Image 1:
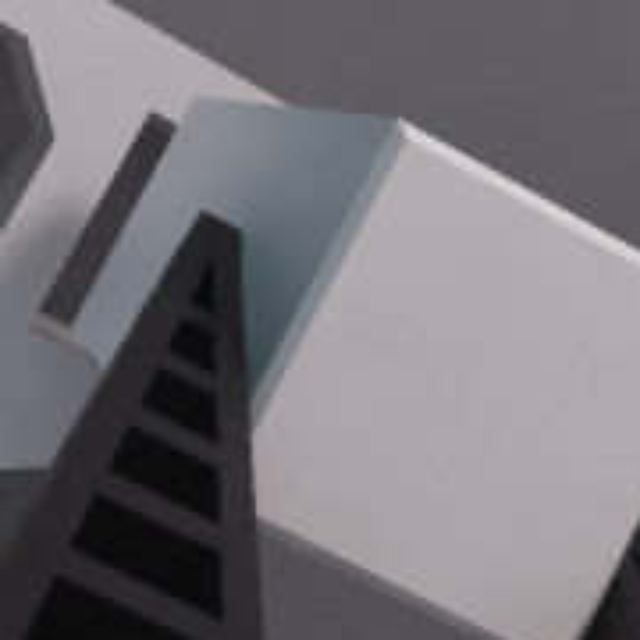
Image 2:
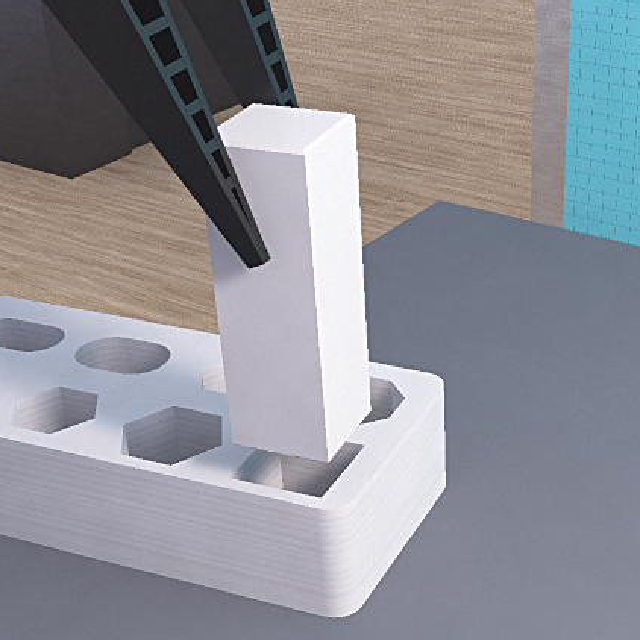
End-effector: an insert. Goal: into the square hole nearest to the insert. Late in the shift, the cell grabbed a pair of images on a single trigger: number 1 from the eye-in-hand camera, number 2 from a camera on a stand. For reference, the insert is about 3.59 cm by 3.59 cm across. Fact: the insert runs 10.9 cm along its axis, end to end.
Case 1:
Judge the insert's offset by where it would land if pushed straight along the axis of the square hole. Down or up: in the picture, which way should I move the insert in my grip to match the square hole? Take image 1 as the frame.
down

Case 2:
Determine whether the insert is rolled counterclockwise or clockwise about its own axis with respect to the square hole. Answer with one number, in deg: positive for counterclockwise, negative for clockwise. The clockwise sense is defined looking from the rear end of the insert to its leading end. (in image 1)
1
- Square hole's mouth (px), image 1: (196, 277)
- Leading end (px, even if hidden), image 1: (244, 269)
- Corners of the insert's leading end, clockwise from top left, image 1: (196, 107), (400, 217), (291, 428), (82, 321)
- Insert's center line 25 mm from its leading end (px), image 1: (281, 289)
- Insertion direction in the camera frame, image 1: [-0.21, -0.01, 0.98]
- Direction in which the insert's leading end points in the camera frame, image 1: [-0.21, -0.01, 0.98]
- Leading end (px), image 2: (303, 429)
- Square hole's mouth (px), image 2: (298, 461)
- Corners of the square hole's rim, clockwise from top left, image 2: (277, 427), (365, 445), (321, 498), (228, 477)
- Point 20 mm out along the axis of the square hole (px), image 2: (293, 413)
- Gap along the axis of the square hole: 15.6 mm
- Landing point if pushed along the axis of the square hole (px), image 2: (306, 467)
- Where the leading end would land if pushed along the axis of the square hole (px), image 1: (224, 257)

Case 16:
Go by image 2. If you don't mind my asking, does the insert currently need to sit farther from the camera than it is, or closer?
farther

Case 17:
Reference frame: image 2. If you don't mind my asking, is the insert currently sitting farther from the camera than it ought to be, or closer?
closer
